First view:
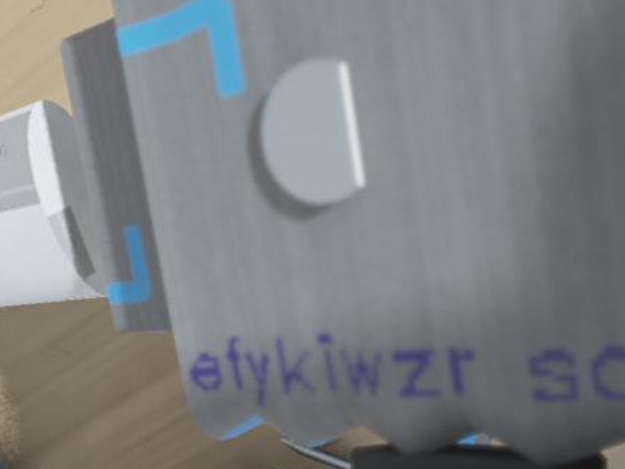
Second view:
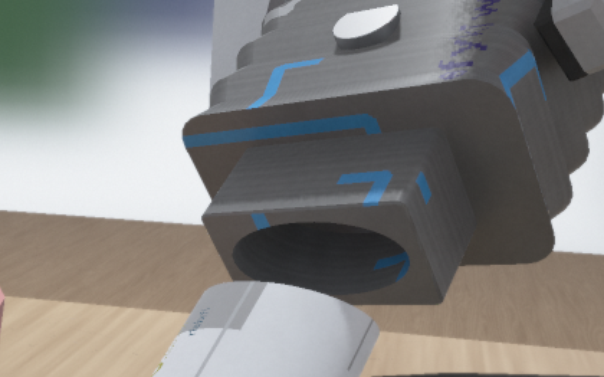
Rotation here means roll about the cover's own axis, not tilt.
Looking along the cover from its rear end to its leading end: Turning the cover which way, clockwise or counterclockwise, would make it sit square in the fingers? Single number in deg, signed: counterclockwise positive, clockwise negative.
-15.2
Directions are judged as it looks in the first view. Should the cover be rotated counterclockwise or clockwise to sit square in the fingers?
clockwise
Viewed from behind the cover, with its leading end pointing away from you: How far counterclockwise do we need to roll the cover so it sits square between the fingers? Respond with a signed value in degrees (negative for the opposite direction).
-15.2
